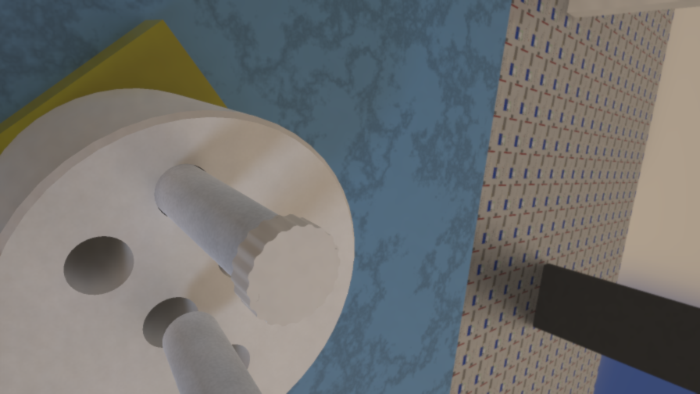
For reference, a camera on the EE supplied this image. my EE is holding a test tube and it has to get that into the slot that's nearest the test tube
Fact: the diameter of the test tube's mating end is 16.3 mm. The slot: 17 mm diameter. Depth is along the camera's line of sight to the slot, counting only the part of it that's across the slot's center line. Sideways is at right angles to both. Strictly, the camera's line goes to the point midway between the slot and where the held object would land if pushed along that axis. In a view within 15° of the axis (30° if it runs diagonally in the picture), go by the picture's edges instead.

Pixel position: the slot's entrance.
(171, 322)
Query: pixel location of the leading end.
(191, 335)
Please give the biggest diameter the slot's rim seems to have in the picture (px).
61
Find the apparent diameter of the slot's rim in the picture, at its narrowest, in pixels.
45
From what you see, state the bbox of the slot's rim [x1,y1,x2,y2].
[142, 297, 198, 347]
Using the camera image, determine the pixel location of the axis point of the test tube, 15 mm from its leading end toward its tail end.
(204, 362)
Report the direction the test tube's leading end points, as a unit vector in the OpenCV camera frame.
[-0.53, -0.24, 0.81]
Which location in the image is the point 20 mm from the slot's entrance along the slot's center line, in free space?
(194, 356)
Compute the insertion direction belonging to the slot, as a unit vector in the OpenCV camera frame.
[-0.61, -0.26, 0.75]
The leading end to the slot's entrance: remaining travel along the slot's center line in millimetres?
9.9 mm
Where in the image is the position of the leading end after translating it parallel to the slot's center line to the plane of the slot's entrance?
(180, 319)
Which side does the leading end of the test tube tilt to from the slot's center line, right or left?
Right
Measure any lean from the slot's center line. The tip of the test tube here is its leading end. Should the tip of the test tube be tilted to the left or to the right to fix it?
The tip should be tilted to the left.
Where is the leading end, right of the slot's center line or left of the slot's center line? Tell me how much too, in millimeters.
2.3 mm right
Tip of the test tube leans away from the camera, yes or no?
Yes
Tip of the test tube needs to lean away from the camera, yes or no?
No
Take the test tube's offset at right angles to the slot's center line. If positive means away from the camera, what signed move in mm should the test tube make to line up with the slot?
-0.9 mm
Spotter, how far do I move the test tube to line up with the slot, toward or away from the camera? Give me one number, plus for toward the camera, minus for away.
+0.9 mm
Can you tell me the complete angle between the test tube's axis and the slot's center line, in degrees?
6
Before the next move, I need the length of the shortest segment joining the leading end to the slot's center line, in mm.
2.5
